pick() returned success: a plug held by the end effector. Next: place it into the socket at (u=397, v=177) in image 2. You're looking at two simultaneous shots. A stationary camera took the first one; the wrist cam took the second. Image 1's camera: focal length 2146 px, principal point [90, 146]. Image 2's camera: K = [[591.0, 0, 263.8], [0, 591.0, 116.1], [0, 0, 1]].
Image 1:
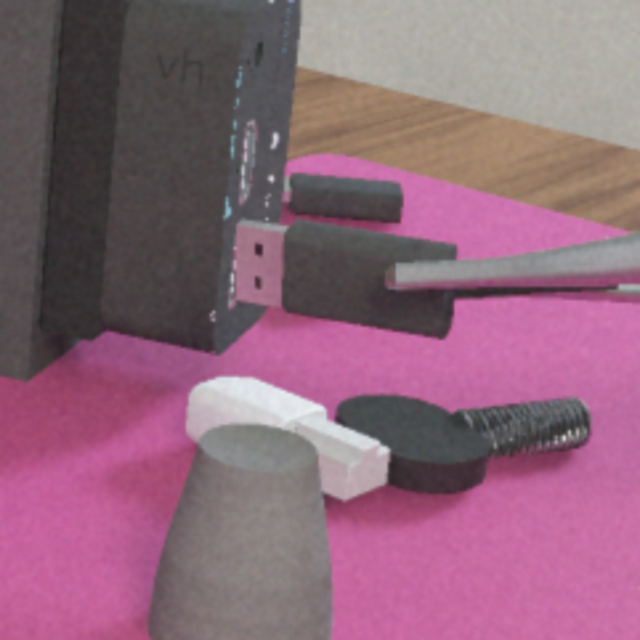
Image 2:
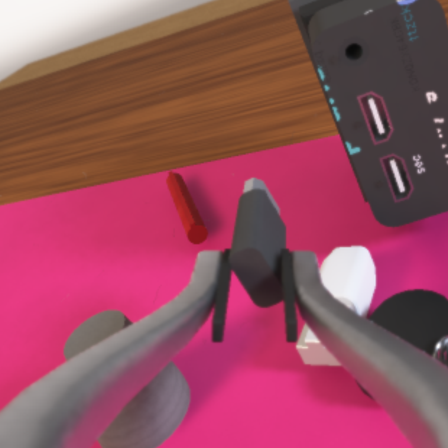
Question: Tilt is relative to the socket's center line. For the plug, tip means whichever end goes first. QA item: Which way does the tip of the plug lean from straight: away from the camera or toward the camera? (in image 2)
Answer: The tip leans 2° away from the camera.

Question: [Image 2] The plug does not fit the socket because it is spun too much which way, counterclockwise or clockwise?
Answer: counterclockwise

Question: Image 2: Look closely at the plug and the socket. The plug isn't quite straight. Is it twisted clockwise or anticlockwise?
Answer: anticlockwise

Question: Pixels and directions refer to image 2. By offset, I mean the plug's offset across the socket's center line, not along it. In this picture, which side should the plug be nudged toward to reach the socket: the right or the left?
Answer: It should be nudged toward the right.

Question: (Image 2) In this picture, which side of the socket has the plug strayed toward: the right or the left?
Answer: It has strayed toward the left.
